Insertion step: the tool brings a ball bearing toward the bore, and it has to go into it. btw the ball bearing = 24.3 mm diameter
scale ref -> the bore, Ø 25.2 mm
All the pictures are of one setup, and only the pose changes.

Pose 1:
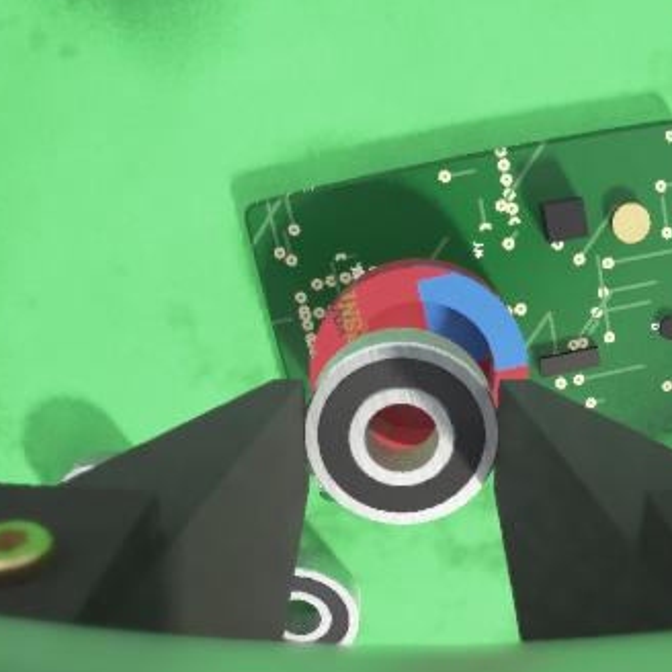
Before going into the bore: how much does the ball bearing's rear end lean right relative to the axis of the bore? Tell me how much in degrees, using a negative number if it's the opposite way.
-0.6
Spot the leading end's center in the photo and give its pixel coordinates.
(401, 417)
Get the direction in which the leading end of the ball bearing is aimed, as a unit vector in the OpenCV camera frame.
[0.01, -0.28, 0.96]
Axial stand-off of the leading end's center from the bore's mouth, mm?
24.9 mm

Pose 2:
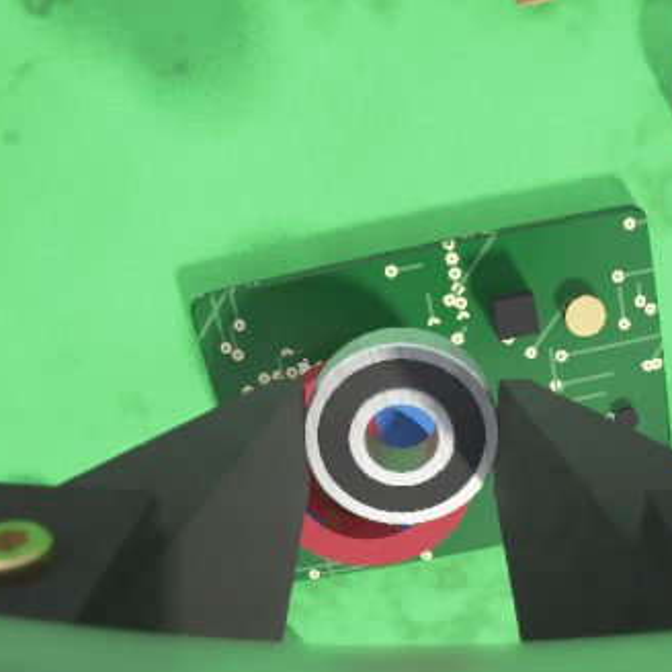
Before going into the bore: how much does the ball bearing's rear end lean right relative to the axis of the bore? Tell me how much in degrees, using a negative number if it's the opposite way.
0.0
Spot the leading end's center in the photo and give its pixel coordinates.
(401, 416)
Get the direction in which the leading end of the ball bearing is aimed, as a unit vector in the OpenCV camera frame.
[0.00, -0.30, 0.95]
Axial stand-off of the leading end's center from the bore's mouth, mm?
18.7 mm

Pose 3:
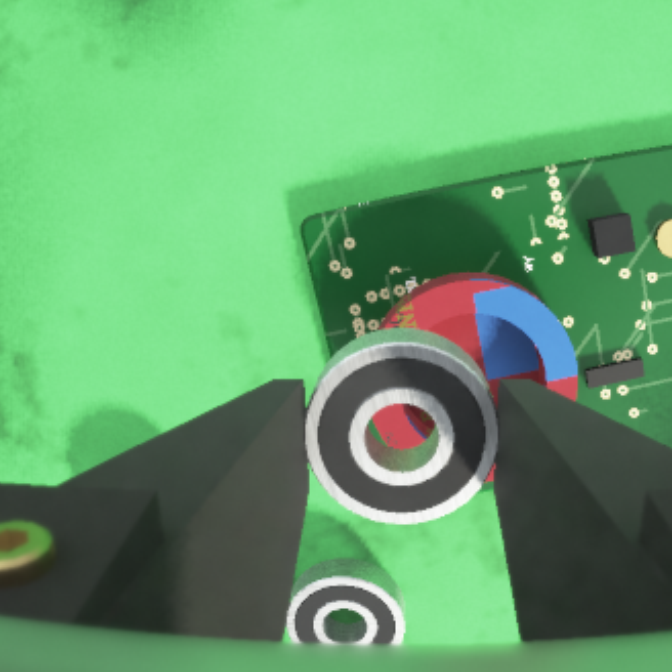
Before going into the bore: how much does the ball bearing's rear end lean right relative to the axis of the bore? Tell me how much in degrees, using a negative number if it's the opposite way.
0.1
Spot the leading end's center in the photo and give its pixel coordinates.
(401, 417)
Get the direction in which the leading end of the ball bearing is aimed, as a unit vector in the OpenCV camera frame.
[0.00, -0.28, 0.96]
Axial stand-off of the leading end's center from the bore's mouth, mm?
27.1 mm

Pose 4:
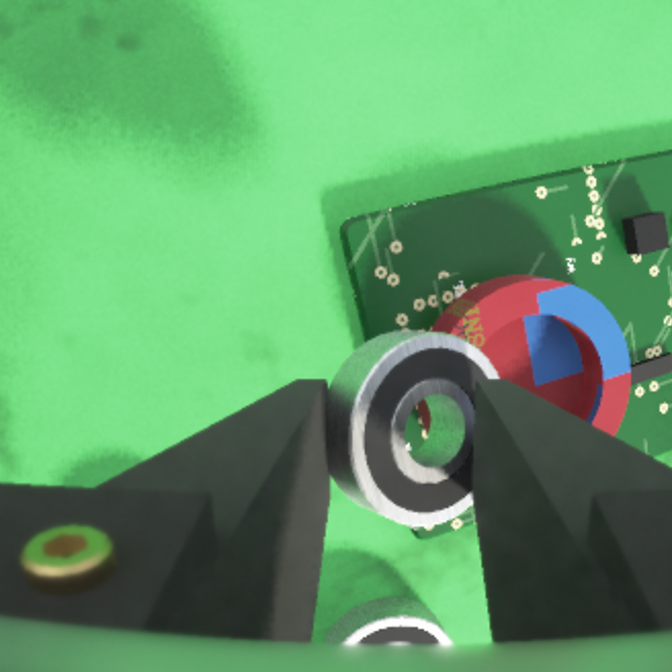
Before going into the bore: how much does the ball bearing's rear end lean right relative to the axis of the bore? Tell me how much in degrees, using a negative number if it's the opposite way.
18.9
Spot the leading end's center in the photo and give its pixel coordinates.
(402, 423)
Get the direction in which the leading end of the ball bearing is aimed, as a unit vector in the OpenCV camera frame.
[-0.56, -0.06, 0.83]
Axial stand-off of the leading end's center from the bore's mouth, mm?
15.7 mm

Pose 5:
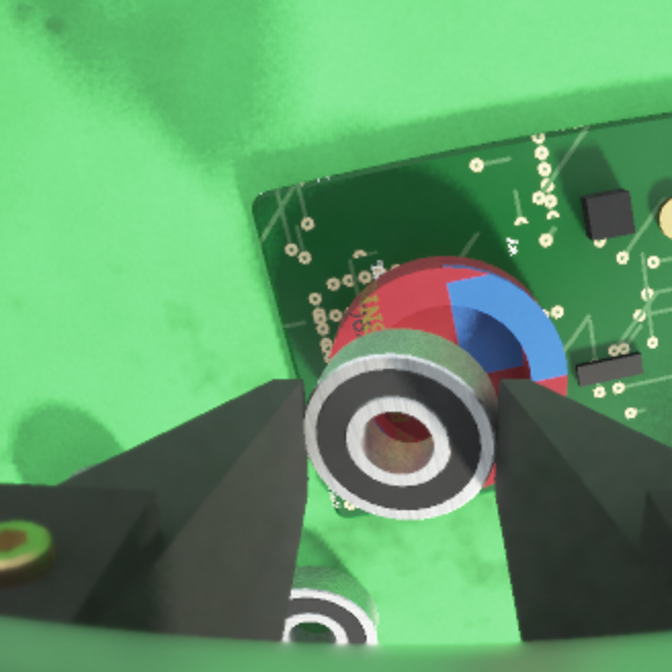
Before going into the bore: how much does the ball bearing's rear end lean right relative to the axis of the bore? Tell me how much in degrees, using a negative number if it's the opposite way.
-10.3
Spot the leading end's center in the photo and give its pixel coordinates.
(406, 413)
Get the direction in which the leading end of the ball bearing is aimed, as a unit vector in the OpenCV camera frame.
[0.17, -0.44, 0.88]
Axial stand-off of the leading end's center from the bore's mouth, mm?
13.2 mm

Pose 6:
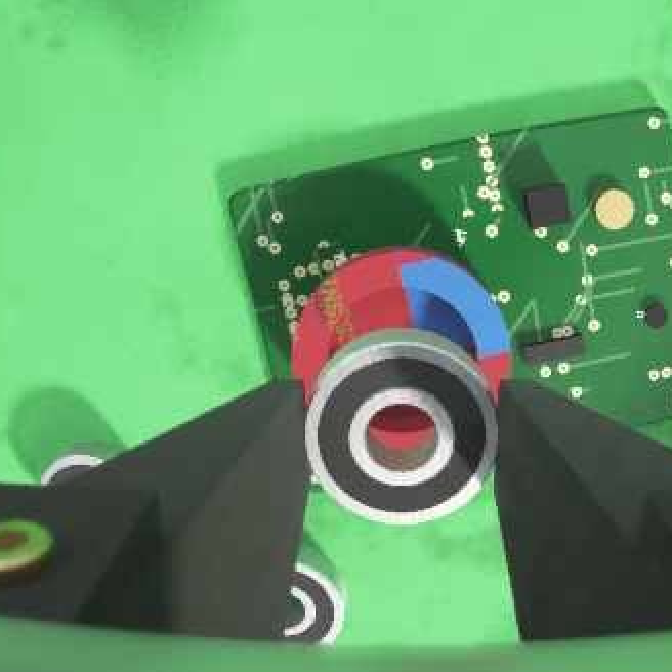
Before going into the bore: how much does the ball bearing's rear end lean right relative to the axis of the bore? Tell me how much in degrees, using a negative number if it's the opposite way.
0.0
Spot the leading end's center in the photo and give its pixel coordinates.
(401, 417)
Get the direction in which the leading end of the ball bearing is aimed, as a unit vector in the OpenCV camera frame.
[0.00, -0.28, 0.96]
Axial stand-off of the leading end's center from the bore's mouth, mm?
25.1 mm

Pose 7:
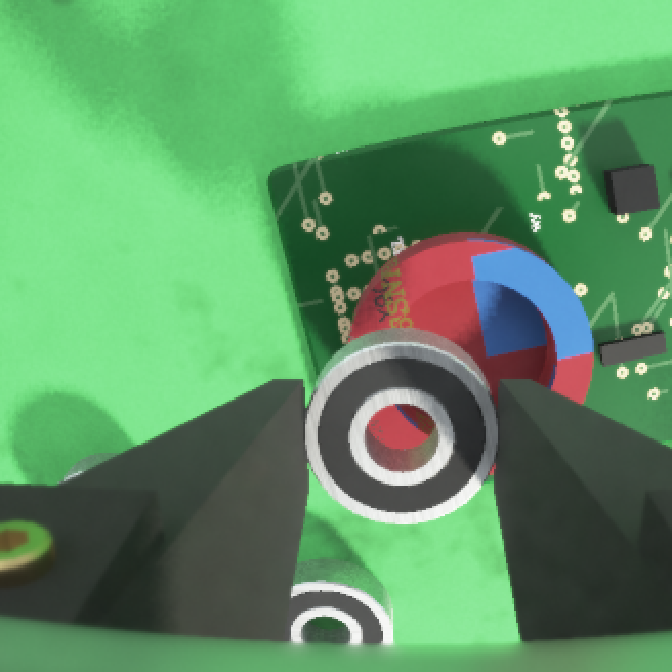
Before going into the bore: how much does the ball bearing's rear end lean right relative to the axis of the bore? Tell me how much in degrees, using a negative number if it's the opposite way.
-0.7
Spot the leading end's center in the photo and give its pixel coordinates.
(401, 417)
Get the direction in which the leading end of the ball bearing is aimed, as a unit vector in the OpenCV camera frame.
[0.00, -0.28, 0.96]
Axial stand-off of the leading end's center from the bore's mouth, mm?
10.4 mm

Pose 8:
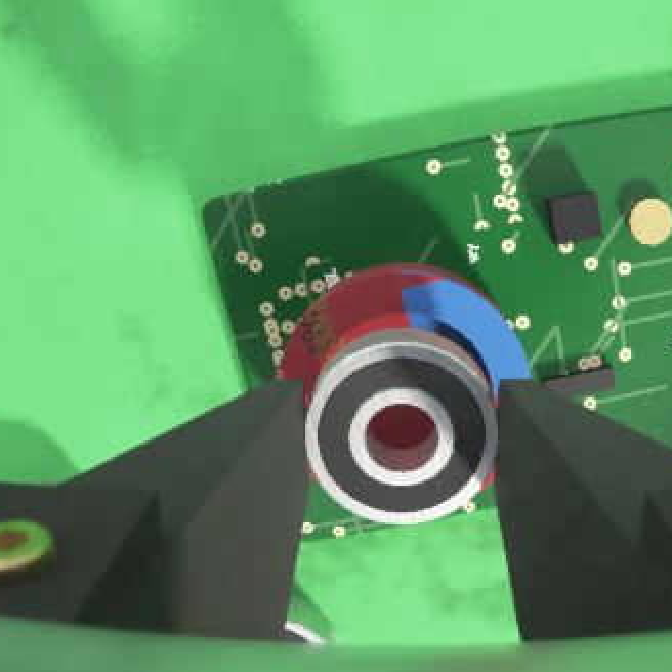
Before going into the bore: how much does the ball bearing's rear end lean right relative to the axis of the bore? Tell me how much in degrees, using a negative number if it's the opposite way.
0.0
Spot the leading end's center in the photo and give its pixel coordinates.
(401, 417)
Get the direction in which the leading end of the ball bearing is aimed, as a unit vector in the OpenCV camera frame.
[0.00, -0.28, 0.96]
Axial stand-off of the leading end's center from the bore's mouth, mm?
6.5 mm
